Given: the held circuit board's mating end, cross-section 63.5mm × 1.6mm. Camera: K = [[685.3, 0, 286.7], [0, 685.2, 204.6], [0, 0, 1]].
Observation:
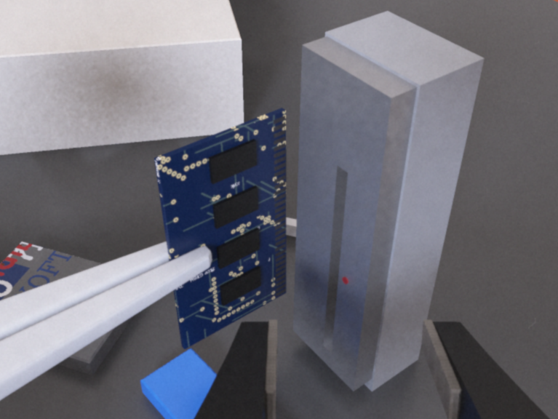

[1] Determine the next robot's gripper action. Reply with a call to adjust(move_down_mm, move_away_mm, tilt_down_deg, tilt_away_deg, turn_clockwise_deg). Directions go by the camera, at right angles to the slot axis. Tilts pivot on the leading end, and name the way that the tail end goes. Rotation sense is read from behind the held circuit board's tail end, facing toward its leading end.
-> adjust(20.3, -8.5, 0, 0, 2)
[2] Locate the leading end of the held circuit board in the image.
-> (284, 209)
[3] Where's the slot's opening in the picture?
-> (334, 269)
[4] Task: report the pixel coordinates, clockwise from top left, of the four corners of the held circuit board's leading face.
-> (282, 111), (286, 114), (286, 290), (283, 287)
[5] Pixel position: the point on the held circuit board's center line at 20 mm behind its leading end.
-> (223, 239)
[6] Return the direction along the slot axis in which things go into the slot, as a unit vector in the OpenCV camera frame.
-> [0.79, -0.38, 0.48]
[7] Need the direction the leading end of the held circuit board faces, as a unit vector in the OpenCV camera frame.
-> [0.79, -0.38, 0.48]
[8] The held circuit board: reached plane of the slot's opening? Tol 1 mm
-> Yes
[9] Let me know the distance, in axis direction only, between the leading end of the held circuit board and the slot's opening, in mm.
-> 0 mm
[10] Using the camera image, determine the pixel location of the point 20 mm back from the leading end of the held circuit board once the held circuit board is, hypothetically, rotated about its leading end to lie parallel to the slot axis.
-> (223, 239)
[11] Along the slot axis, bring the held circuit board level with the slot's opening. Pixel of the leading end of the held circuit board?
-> (285, 209)
